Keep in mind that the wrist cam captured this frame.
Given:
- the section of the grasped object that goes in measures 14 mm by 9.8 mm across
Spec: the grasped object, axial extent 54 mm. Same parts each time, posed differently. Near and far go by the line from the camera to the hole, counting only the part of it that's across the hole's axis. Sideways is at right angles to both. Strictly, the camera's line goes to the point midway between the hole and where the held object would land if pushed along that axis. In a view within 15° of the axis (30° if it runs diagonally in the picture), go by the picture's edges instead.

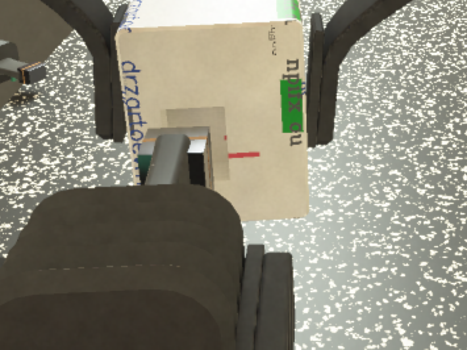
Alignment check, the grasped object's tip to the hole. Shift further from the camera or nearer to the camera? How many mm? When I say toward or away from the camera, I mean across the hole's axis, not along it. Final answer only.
7 mm further

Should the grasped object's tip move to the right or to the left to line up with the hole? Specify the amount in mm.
2 mm right

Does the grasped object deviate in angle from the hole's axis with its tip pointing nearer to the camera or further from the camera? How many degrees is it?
4° further

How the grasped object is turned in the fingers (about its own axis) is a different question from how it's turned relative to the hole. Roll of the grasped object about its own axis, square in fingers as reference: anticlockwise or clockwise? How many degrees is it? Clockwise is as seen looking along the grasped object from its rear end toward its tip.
0°
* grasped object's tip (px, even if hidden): (182, 164)

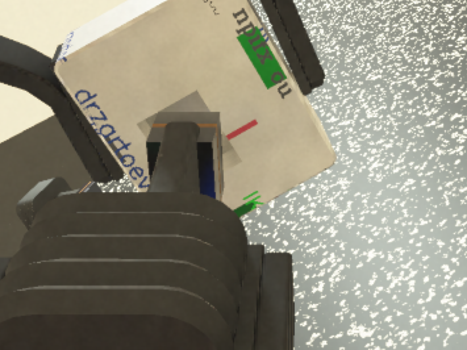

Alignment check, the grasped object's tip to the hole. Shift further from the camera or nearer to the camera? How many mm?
3 mm further

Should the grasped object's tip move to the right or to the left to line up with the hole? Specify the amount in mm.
0 mm

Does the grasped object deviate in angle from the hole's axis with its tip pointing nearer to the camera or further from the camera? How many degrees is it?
6° nearer

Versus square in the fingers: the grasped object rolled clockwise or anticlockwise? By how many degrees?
1° clockwise
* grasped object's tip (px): (192, 147)

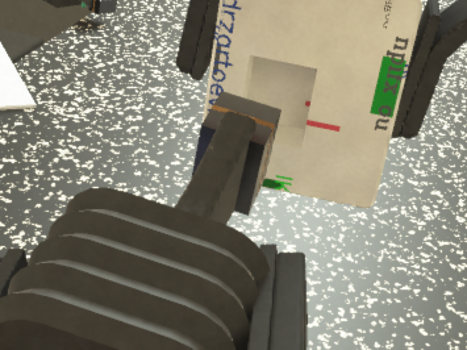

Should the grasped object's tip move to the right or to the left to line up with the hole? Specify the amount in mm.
3 mm right

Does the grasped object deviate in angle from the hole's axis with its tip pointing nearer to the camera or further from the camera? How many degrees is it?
8° nearer

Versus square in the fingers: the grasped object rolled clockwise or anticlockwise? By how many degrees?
14° clockwise
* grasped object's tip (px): (245, 133)

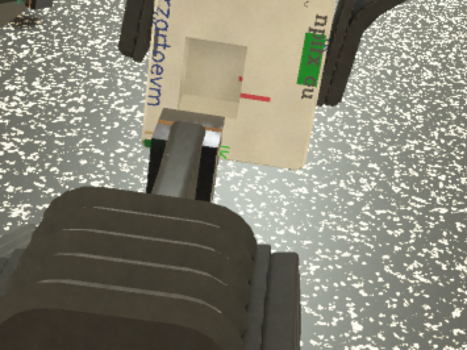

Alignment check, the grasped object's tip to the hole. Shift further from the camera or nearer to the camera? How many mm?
1 mm further

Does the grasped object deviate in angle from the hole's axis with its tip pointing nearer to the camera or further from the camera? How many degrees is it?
0°

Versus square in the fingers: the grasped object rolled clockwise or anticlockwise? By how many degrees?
11° clockwise
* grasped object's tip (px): (190, 147)

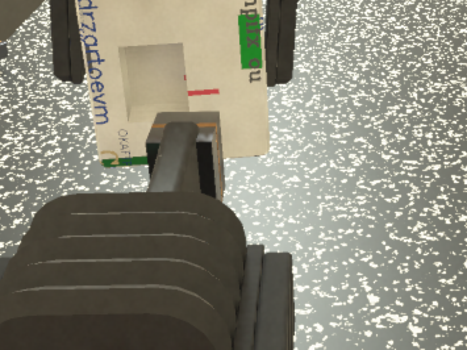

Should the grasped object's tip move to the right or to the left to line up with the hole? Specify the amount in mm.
8 mm left

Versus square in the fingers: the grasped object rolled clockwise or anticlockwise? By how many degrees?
0°
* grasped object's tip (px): (192, 147)

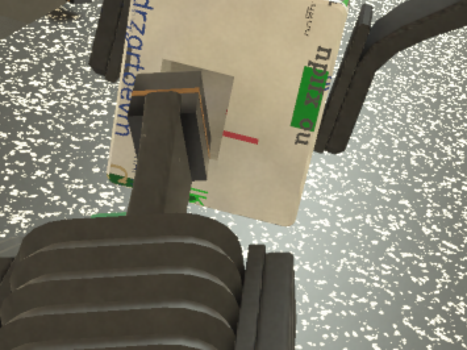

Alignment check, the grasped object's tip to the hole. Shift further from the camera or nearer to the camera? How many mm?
2 mm further

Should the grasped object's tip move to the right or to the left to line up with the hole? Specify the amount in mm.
3 mm right

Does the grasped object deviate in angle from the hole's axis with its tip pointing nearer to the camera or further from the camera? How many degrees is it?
9° nearer

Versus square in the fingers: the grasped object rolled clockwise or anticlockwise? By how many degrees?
0°
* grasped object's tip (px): (175, 104)

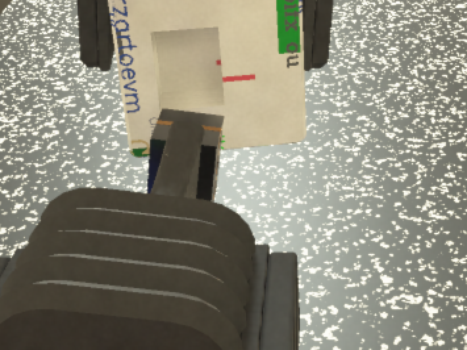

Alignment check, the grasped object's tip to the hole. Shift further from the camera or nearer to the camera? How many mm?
5 mm nearer

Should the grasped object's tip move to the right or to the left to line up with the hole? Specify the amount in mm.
1 mm left

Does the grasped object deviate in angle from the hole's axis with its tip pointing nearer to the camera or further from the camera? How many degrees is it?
1° further

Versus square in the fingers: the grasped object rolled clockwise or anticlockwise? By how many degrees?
9° clockwise
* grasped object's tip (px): (190, 147)

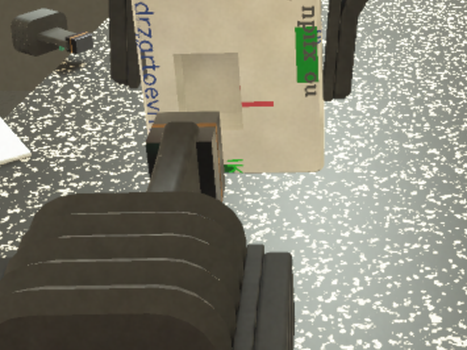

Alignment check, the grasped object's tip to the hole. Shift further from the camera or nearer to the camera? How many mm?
0 mm

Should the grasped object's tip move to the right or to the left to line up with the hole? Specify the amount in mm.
0 mm

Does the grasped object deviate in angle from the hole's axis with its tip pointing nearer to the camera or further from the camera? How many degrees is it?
0°

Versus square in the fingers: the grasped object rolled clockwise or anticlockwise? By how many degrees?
0°
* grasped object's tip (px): (192, 147)
